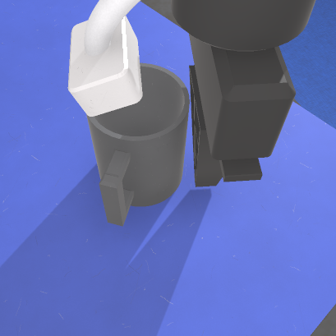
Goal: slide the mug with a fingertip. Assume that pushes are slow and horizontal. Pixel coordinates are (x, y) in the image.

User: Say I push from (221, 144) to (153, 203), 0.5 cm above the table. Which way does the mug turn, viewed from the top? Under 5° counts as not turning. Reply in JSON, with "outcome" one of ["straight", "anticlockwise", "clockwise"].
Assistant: {"outcome": "clockwise"}
